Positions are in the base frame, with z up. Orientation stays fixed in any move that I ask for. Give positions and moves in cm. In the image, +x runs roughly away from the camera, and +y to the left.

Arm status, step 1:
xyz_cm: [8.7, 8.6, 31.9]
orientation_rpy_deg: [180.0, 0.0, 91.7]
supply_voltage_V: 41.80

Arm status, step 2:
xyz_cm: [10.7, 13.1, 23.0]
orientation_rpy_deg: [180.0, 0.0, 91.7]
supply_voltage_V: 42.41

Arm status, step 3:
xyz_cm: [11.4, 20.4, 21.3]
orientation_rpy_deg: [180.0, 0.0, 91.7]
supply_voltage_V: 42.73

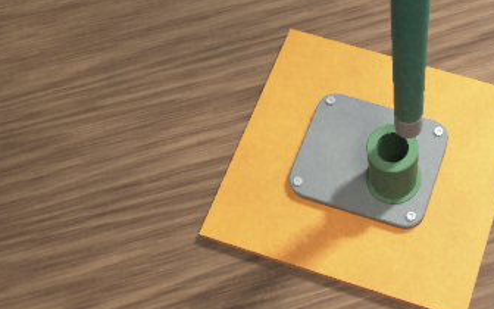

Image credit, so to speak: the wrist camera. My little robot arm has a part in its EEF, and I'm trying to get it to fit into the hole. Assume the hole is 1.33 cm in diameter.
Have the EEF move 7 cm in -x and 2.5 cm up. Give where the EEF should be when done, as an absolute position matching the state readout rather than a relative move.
[4.4, 20.4, 23.8]
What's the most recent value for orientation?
[180.0, 0.0, 91.7]
